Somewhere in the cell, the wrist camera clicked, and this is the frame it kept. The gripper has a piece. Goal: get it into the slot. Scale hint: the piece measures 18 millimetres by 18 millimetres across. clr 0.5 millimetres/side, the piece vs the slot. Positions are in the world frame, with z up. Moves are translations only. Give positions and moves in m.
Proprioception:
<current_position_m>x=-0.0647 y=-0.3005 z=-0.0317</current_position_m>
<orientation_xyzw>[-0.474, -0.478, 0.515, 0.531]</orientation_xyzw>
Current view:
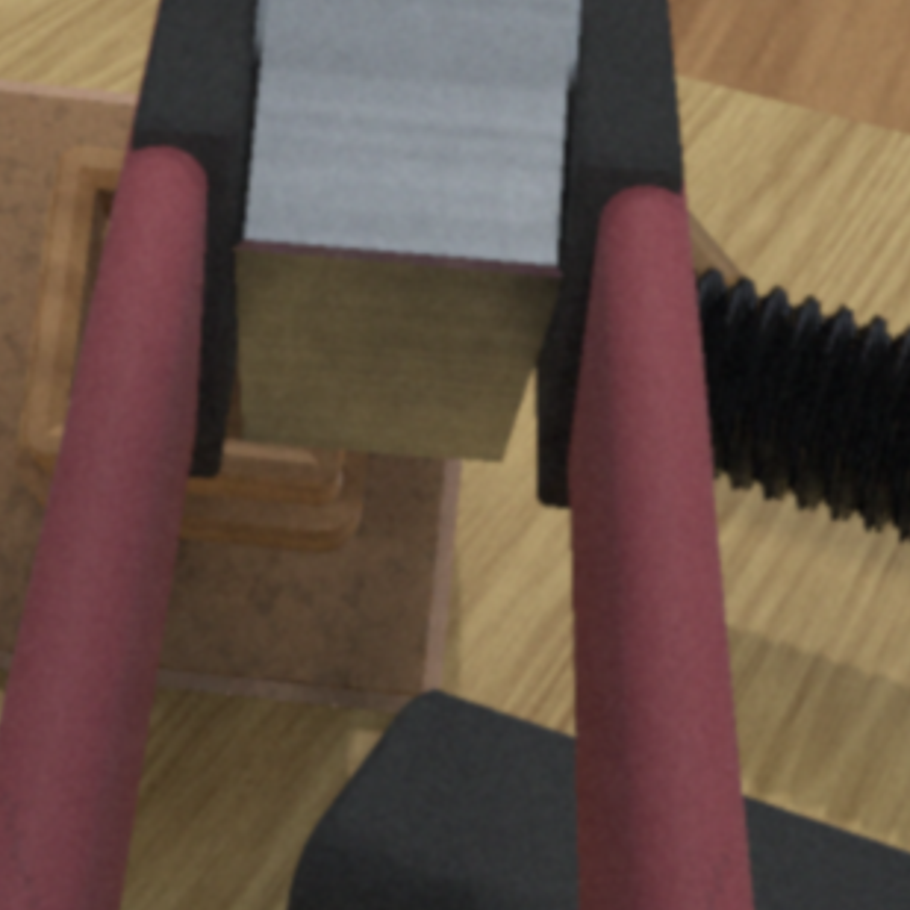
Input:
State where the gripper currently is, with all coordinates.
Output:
x=-0.0647 y=-0.3005 z=-0.0317
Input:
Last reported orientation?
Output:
[-0.474, -0.478, 0.515, 0.531]
